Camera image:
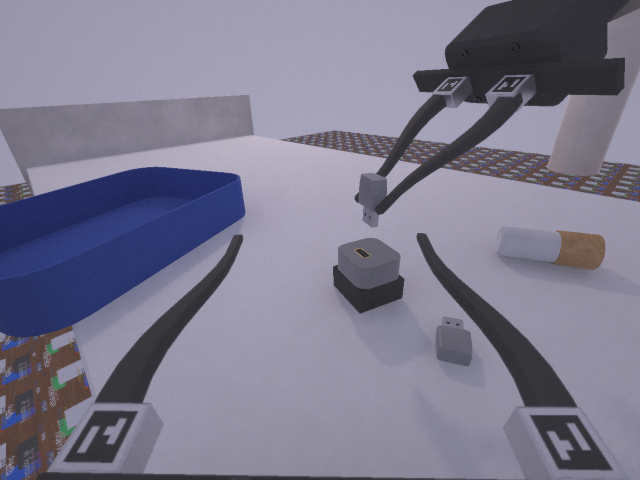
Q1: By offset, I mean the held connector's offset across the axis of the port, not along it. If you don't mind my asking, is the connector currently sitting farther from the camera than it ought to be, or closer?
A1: closer
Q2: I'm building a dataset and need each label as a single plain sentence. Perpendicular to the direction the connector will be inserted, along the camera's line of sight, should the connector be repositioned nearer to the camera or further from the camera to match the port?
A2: It should be repositioned further from the camera.
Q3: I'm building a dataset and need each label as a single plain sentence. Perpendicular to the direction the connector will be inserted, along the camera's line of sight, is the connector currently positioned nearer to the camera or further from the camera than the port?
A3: It is positioned nearer to the camera.
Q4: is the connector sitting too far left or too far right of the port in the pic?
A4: too far right
